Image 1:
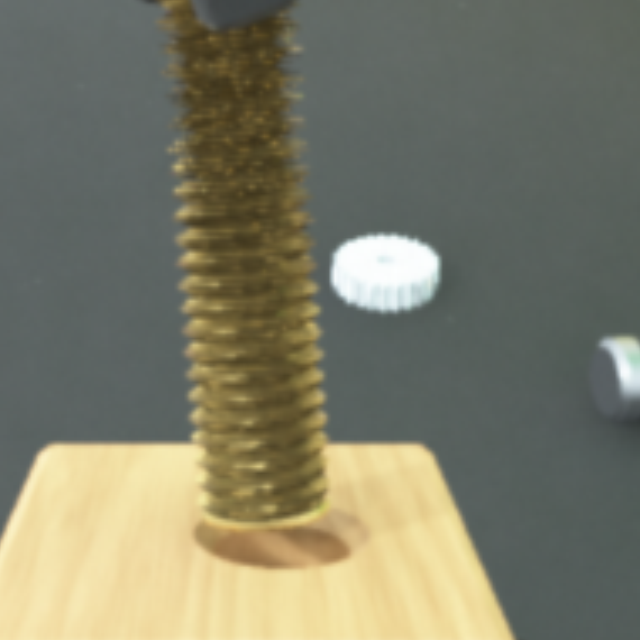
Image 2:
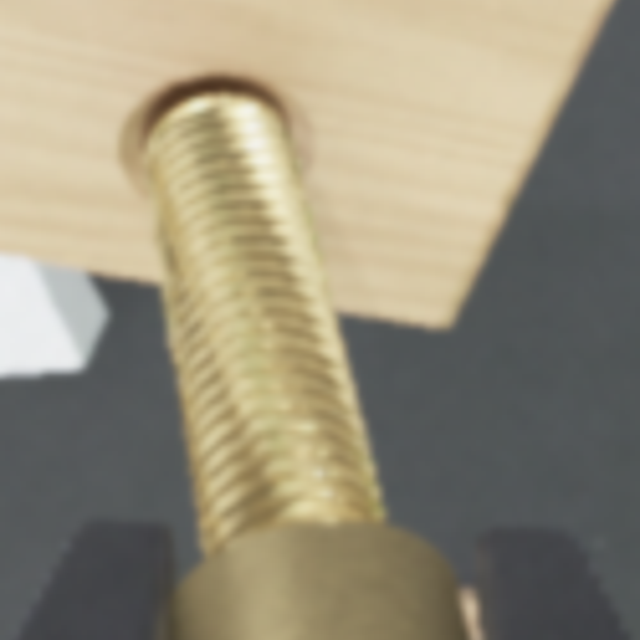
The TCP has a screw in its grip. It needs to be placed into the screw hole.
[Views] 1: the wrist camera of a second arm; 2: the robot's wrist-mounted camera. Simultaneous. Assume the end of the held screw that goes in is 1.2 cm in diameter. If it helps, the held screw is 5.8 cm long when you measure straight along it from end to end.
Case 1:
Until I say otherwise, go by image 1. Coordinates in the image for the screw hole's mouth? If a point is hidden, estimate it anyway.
(281, 532)
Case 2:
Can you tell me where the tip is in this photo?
(265, 512)
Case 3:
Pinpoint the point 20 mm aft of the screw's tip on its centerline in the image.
(248, 288)
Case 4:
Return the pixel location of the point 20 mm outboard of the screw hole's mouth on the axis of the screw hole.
(284, 313)
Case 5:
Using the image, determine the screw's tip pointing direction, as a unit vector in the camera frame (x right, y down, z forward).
[0.08, 0.97, 0.25]
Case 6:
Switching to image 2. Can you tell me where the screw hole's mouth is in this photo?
(217, 149)
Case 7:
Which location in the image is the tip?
(218, 152)
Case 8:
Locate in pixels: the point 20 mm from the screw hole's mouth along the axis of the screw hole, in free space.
(226, 332)
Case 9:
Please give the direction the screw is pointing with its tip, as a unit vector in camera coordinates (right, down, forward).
[-0.16, -0.67, 0.73]
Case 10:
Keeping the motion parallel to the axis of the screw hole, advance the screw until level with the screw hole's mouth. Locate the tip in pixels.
(217, 135)
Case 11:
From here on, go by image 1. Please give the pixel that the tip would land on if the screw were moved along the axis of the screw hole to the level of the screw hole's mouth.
(265, 534)
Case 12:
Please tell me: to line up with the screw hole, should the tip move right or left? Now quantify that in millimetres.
1.5 mm right
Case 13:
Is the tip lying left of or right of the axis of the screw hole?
left
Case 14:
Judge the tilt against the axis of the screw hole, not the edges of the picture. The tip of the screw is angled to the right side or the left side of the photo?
It is angled to the right side.
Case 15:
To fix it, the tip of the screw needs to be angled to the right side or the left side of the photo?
It needs to be angled to the left side.
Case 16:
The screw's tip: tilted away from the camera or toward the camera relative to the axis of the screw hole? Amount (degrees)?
4° toward
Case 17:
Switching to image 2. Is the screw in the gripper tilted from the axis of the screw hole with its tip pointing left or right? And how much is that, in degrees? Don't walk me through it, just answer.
5° left
